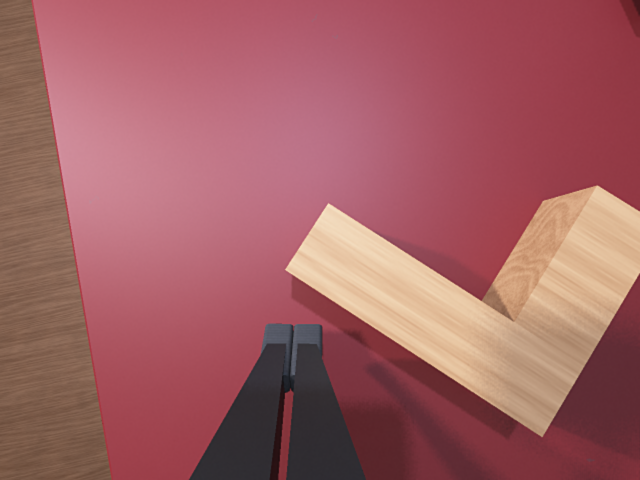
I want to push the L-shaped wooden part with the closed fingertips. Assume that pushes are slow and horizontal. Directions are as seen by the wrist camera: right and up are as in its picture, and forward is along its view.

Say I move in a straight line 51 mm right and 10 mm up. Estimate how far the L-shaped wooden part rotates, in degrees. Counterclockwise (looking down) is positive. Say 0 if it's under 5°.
-11

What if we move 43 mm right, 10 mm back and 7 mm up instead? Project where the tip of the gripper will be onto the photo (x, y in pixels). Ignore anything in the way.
[414, 318]

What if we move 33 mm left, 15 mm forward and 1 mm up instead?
[217, 320]

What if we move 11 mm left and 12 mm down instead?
[265, 364]

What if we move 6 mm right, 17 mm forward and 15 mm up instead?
[312, 288]
